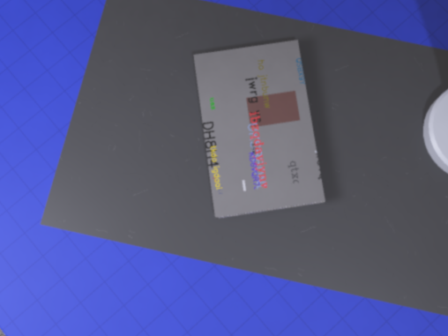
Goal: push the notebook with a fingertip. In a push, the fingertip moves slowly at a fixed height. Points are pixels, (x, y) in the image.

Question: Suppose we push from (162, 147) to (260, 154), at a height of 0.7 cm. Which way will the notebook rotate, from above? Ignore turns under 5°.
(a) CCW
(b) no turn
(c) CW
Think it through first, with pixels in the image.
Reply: In the image, it goes mostly right.
The center of mass is at (257, 127).
The push's line passes below the center of mass.
Pushing right, below the center of mass, turns it counterclockwise.
Answer: a
